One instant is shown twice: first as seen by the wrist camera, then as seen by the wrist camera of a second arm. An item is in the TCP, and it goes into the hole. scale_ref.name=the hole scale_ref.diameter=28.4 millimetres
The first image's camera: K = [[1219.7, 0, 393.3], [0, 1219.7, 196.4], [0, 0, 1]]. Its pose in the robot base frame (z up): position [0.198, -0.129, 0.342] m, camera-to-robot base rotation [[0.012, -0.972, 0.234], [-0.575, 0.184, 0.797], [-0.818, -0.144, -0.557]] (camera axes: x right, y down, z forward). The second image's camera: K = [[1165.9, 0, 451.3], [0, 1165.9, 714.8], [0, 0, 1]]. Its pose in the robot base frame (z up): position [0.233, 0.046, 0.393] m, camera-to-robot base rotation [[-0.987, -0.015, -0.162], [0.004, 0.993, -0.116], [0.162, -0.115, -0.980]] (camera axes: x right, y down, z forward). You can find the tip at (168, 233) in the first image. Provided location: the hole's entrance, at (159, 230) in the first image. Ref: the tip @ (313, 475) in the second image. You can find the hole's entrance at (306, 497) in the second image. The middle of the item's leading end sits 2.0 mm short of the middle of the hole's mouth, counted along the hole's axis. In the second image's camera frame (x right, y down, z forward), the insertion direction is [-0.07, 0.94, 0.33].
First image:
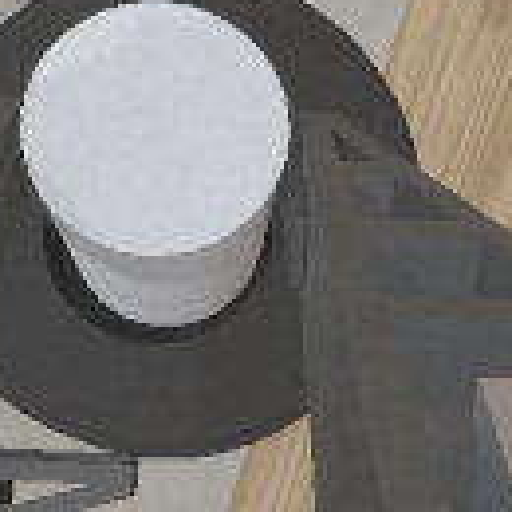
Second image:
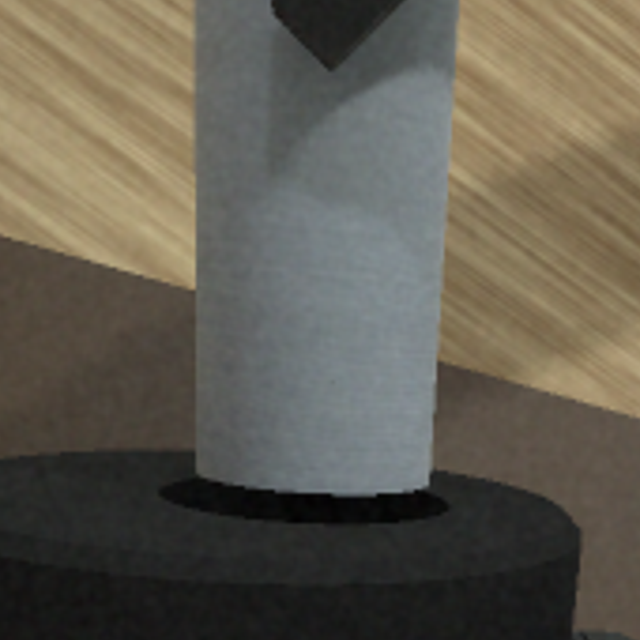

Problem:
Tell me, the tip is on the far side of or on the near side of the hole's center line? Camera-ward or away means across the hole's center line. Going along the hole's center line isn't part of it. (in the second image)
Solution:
Far side
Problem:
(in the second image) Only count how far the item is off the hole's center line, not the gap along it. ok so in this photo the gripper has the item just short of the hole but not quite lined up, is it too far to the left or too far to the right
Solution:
too far to the right
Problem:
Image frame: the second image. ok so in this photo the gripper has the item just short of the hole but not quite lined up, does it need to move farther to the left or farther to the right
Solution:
farther to the left
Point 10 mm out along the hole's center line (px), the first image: (156, 213)
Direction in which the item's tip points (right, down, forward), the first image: [-0.16, 0.23, 0.96]
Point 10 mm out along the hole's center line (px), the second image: (309, 392)
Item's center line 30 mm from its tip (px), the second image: (324, 142)
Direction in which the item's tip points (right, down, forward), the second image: [-0.07, 0.94, 0.33]
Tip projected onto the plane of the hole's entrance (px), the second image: (313, 495)
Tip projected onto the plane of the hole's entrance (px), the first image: (168, 236)
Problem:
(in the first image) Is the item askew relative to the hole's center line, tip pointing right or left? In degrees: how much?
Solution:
0°
